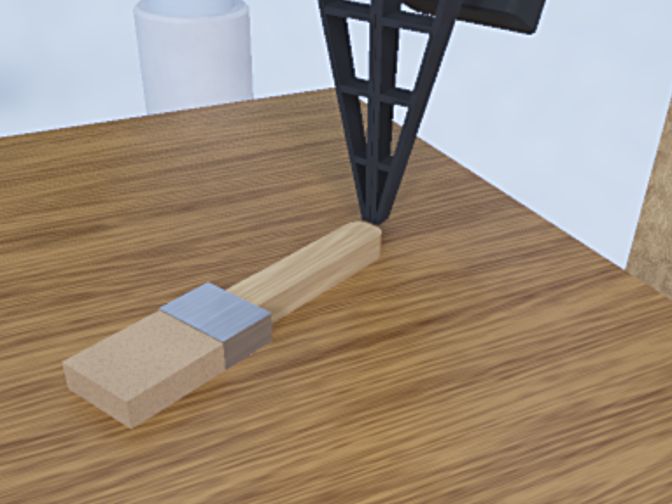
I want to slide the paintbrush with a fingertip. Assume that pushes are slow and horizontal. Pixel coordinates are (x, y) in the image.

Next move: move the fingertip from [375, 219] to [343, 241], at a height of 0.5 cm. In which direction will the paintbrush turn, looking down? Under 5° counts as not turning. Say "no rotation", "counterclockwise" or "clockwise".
no rotation

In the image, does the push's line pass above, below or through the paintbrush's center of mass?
Through it

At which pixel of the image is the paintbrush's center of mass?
[235, 314]

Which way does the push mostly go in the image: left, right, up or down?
left
